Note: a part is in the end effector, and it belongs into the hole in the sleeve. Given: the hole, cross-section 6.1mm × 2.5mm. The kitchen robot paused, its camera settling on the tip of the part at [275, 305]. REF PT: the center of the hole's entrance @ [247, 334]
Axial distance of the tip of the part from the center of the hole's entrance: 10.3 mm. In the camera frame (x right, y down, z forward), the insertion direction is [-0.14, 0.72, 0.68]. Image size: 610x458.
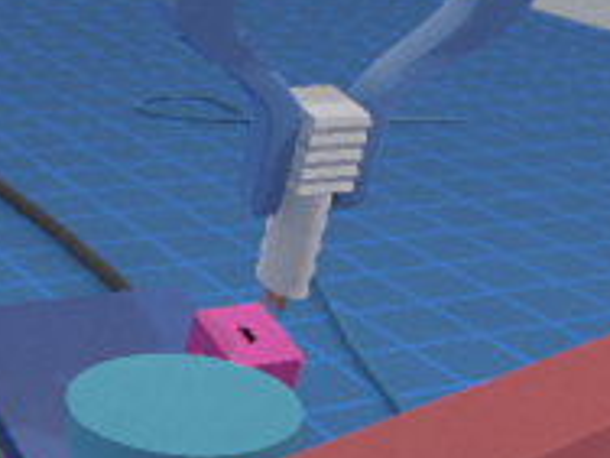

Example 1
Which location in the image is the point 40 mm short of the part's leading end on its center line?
[324, 104]
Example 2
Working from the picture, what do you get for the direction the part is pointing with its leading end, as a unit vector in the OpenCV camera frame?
[-0.12, 0.77, 0.63]
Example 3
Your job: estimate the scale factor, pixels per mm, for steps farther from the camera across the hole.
2.8
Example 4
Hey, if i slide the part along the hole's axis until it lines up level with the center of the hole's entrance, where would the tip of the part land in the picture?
[263, 349]
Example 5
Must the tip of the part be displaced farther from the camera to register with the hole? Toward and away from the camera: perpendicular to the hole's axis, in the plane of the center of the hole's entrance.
Yes
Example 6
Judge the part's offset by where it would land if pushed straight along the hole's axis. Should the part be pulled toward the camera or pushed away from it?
pushed
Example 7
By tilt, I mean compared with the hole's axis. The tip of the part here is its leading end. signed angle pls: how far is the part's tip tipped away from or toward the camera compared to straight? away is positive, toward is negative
-4°
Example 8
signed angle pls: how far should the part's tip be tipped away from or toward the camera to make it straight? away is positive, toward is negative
+4°
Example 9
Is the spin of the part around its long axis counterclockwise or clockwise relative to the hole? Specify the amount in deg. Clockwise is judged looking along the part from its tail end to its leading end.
Unclear from this view: somewhere between 22° clockwise and 24° counterclockwise. I'd look again from closer, or from another side.
